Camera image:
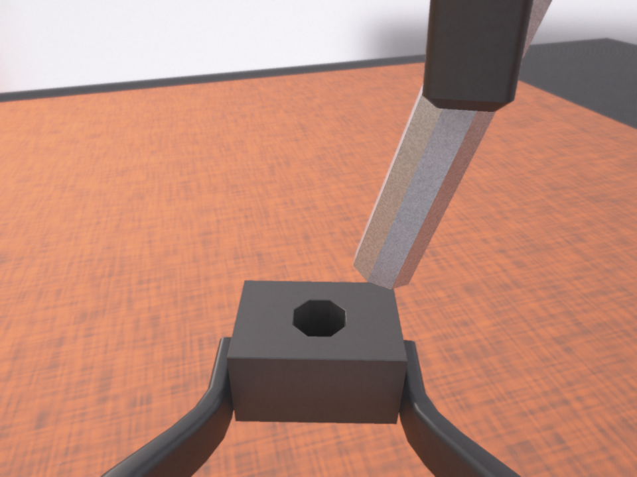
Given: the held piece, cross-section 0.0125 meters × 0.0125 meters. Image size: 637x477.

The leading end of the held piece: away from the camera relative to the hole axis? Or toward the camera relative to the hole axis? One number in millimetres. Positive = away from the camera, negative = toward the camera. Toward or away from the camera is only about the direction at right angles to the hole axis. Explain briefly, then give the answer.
Tip at (381, 269), hole at (319, 317)
Gap along the axis ≈ 22.3 mm
Pushed straight in, it lands at (373, 341)
Its miss has a component of 20.2 px toward the camera
Scale that way ≈ 2.82 px/mm
Offset = 20.2 / 2.82 = 7.2 mm
So: -7.2

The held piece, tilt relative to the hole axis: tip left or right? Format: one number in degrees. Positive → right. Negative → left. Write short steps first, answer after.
Tip at (381, 269)
30 mm back along its center line: (436, 146)
If it were straight, that would be at (395, 138)
The difference has a component of 41.3 px right
At about 5.54 px/mm, that's 41.3 / 5.54 = 7.5 mm
Its rear end leans asin(7.5 / 30) = 14° that way, so its tip points left
So: -14

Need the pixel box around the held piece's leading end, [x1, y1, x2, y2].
[352, 249, 408, 289]

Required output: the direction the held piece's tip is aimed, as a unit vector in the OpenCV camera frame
[-0.26, 0.78, 0.57]

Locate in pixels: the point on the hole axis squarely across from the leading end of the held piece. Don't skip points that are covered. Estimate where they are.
(320, 246)

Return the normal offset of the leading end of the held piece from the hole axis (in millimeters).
15.5
